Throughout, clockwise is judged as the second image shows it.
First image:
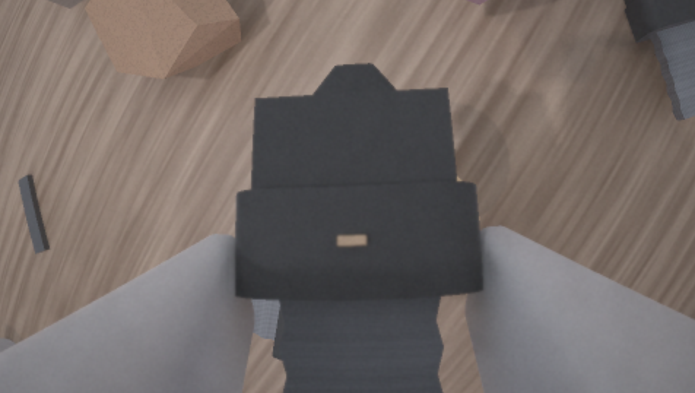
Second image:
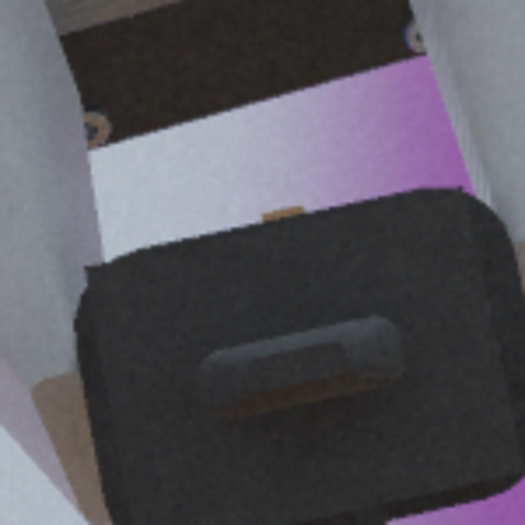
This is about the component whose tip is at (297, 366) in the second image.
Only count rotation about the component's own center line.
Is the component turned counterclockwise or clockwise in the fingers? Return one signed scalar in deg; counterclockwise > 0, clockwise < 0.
-4
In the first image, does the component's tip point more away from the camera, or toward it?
Away
